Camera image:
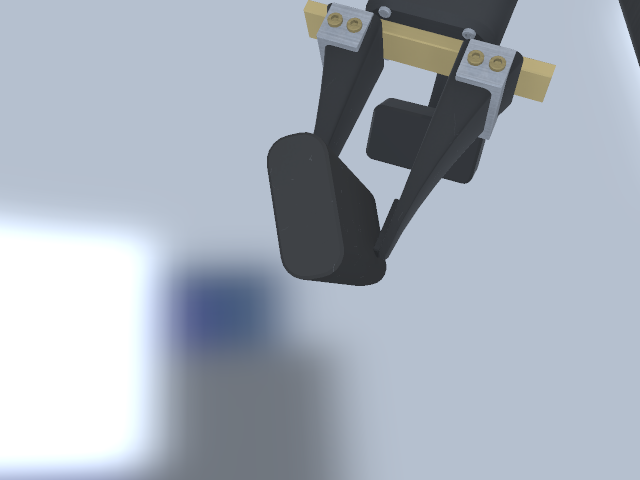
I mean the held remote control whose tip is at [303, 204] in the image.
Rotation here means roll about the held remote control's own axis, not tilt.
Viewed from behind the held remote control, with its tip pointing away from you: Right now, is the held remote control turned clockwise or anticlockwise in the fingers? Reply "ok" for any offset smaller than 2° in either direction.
Clockwise
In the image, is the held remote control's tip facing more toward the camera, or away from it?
Toward
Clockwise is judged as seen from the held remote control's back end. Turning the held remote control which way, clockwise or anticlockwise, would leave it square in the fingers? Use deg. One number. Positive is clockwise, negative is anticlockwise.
-30
